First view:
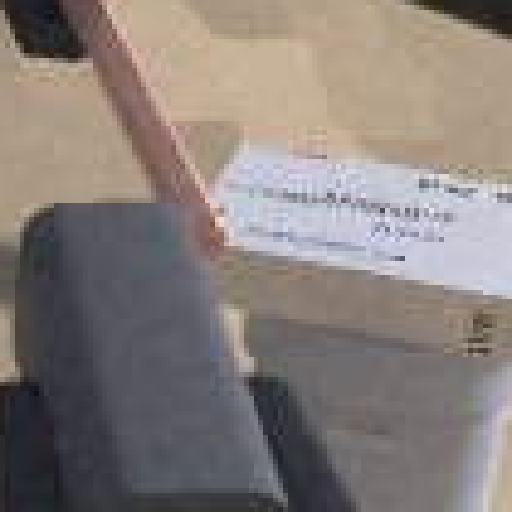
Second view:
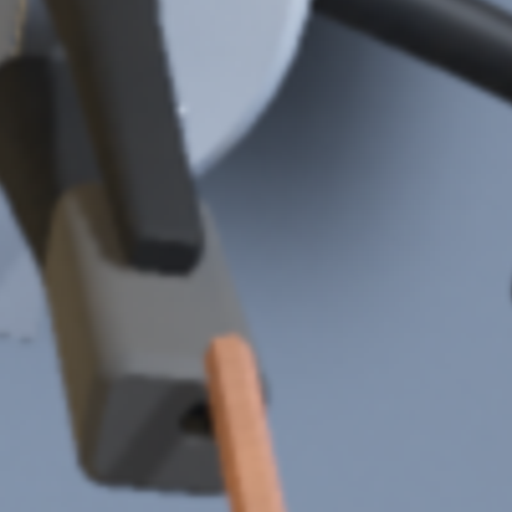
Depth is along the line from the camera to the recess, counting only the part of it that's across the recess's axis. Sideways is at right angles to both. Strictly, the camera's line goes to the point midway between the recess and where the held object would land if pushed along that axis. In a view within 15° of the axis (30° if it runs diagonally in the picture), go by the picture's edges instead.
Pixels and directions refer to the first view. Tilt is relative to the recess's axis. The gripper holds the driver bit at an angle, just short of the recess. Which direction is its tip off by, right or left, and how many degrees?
Right, 4 degrees
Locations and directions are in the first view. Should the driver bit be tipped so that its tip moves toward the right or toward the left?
Its tip should move toward the left.
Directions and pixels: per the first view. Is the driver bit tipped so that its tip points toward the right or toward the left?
Its tip points toward the right.
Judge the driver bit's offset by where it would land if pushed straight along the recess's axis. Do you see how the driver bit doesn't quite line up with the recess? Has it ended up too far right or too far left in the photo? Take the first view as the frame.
It's ended up too far right.
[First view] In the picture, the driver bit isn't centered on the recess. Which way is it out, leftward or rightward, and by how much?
Rightward, 8 mm
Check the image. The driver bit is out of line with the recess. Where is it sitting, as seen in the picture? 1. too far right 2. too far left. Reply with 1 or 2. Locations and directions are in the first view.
1
